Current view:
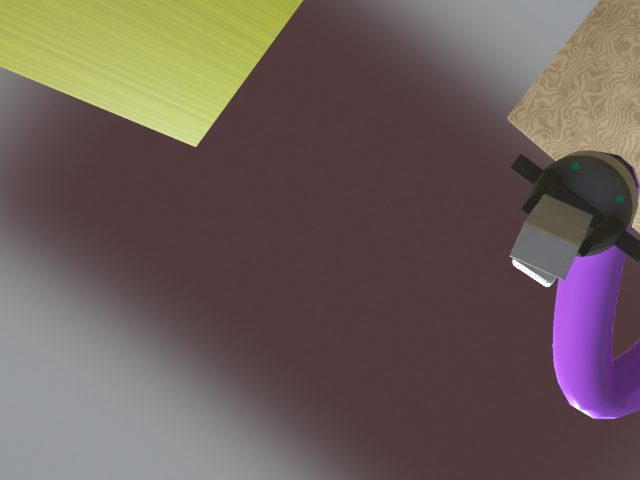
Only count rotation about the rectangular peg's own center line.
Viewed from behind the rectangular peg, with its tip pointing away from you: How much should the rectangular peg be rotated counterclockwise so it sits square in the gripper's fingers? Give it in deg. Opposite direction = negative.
12

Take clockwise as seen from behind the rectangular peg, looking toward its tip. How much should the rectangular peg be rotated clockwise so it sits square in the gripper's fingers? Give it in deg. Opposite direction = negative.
-12

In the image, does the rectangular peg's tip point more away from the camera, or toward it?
Toward
